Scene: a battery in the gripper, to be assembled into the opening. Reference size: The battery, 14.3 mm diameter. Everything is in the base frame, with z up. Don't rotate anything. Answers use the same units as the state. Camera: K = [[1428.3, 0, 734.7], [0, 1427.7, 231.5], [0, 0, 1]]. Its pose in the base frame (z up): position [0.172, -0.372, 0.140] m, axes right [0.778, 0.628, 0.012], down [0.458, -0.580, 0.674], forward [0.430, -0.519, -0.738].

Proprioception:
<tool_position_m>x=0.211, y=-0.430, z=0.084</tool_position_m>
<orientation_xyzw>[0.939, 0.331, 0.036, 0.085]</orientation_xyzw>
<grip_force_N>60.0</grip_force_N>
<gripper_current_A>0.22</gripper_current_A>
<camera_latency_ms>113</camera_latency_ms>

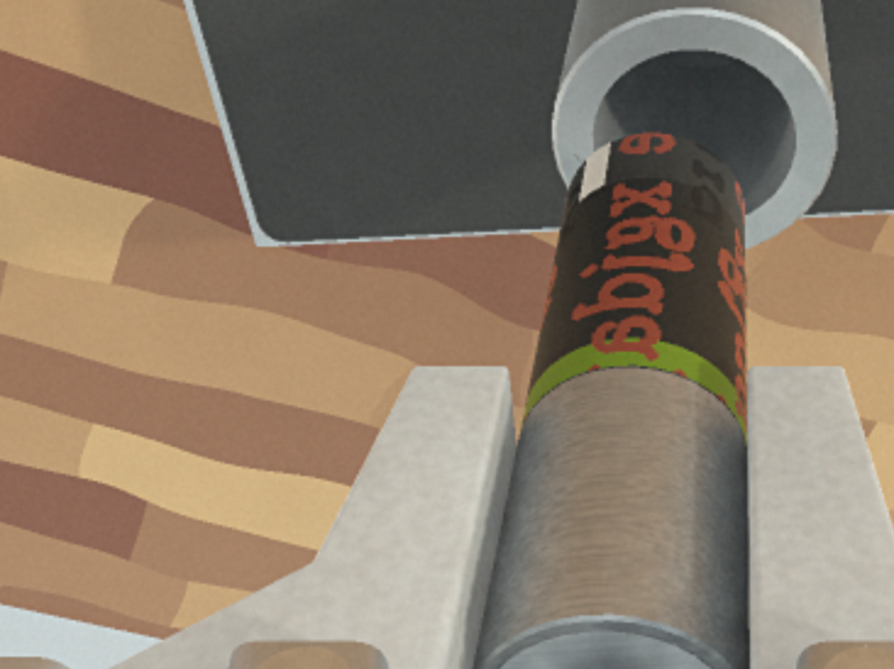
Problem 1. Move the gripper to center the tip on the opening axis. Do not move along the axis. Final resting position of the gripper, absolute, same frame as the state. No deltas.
x=0.212, y=-0.427, z=0.084
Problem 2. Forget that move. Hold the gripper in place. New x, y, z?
x=0.211, y=-0.430, z=0.084
